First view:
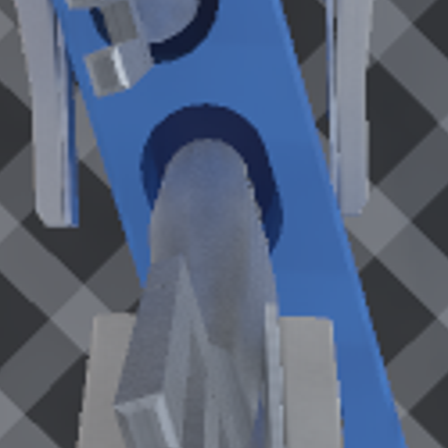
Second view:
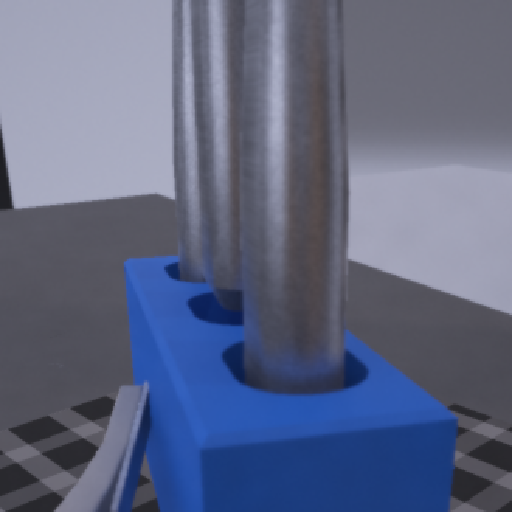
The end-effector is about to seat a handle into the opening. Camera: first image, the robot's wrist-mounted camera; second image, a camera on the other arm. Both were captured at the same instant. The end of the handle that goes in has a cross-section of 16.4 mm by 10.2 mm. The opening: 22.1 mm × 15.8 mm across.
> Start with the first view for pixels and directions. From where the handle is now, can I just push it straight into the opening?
Yes. It's lined up and straight, so guide it straight in.

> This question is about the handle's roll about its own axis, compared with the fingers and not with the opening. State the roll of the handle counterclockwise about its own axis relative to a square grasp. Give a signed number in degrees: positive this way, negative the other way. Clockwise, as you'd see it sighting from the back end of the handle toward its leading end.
+17.5

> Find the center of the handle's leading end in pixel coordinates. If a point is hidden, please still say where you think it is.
(214, 202)

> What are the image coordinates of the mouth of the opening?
(212, 192)

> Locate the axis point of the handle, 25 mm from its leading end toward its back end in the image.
(214, 227)

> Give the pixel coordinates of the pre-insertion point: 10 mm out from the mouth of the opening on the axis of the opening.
(211, 201)

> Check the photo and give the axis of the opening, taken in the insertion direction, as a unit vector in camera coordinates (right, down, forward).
[-0.01, -0.22, 0.98]

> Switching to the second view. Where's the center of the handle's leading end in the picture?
(240, 303)

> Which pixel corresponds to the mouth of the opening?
(241, 306)

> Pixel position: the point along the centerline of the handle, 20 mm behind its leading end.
(236, 167)

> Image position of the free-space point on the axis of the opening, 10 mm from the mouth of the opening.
(239, 239)

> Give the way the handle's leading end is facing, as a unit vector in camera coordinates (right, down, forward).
[0.01, 0.92, 0.39]

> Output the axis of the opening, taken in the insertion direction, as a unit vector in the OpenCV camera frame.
[0.01, 0.92, 0.39]

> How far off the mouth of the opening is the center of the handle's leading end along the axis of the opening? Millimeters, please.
0 mm

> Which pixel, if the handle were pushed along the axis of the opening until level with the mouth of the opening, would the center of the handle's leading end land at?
(240, 304)

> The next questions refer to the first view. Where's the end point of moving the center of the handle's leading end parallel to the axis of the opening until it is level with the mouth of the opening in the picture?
(214, 201)

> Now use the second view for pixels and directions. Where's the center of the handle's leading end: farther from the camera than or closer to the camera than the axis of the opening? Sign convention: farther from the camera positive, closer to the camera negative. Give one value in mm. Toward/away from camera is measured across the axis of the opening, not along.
+1

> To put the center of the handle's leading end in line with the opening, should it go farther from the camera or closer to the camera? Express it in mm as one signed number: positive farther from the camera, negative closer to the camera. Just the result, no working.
-1
